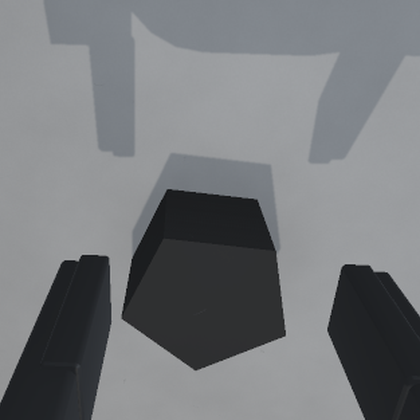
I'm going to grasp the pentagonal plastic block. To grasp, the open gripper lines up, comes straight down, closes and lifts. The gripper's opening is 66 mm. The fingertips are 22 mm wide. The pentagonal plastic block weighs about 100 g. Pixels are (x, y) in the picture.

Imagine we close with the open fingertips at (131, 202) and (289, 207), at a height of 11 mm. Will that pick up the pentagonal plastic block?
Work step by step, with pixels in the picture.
Way in: clear.
The fingers overlap it by 29 mm from their tips.
Width at the pads: 47 mm
Once gripped, the pads press on it about 20° from head-on.
Weight: about 100 g
Center of mass: (205, 273), 25 mm horizontally from the middle of where it's gripped
The pads can hold that.
Answer: Yes.
